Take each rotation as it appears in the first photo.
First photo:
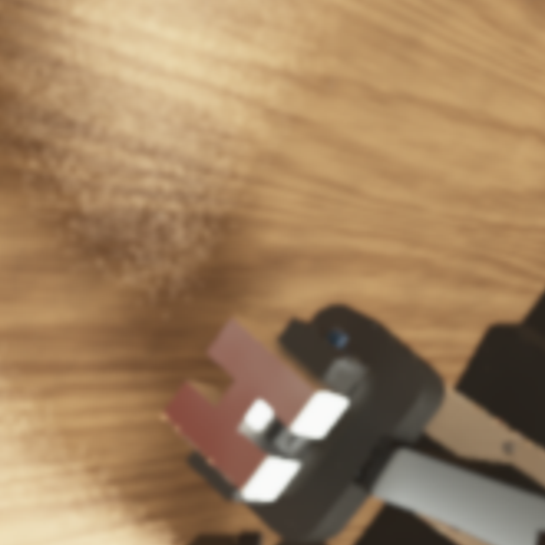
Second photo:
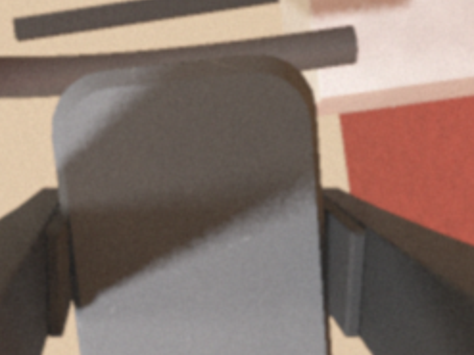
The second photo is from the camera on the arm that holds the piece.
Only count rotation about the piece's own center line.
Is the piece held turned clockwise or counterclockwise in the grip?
Clockwise
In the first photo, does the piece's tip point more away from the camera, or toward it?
Toward
